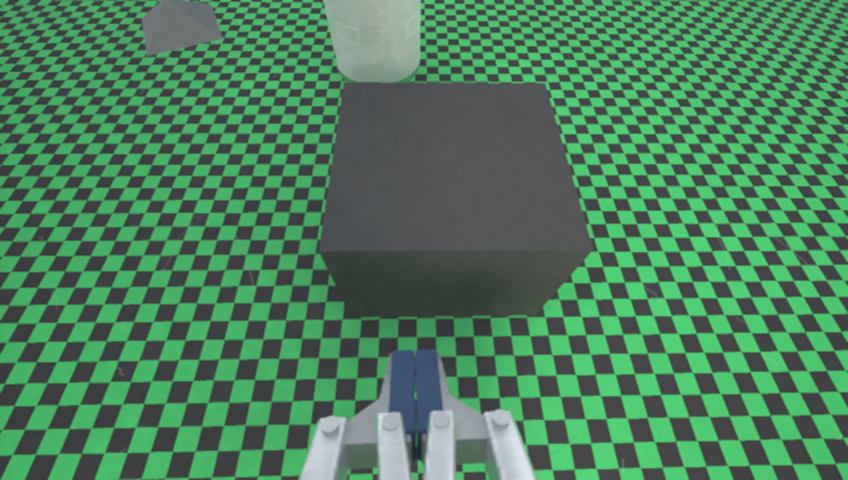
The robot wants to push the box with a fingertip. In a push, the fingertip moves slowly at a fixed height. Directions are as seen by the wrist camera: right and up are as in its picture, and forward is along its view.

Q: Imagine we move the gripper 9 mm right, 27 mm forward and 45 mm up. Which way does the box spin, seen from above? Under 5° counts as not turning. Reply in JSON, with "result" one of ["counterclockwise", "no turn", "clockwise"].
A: {"result": "no turn"}

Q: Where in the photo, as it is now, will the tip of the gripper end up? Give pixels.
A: (439, 229)

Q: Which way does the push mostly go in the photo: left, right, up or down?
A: up

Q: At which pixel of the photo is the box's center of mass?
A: (444, 204)

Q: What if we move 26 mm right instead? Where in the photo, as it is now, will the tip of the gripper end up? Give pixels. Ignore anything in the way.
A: (493, 363)

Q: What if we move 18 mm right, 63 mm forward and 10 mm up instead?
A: (452, 301)

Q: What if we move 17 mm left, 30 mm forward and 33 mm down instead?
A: (376, 417)

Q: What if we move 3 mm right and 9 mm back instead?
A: (425, 374)

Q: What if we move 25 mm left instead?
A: (339, 363)

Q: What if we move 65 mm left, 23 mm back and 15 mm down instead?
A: (170, 450)

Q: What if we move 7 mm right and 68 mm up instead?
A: (434, 160)

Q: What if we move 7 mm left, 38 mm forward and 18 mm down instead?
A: (400, 374)
